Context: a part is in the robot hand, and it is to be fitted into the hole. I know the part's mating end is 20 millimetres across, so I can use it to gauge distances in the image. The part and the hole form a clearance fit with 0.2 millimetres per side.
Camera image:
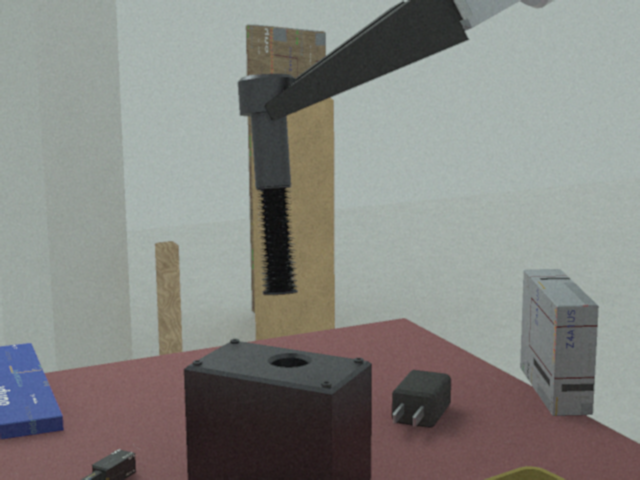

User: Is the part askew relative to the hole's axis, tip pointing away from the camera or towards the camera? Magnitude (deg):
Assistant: 12° towards
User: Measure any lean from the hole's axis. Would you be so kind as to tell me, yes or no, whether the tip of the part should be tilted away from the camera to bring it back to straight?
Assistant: Yes
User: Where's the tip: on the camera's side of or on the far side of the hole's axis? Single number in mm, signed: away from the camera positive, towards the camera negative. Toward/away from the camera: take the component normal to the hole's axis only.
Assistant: -1.9
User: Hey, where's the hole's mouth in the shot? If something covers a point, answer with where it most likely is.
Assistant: (289, 360)
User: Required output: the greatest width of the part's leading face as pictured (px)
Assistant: 34
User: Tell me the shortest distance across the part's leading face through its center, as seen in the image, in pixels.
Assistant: 3
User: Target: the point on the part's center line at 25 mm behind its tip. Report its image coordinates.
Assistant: (277, 247)
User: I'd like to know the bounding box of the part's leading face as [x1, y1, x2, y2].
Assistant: [263, 292, 297, 295]
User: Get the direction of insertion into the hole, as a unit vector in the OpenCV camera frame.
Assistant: [0.01, 0.97, 0.23]
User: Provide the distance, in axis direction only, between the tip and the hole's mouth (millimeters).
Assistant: 38.4
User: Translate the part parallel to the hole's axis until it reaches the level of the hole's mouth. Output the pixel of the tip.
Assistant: (281, 361)
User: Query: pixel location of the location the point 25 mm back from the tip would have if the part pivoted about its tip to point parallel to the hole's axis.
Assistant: (279, 248)
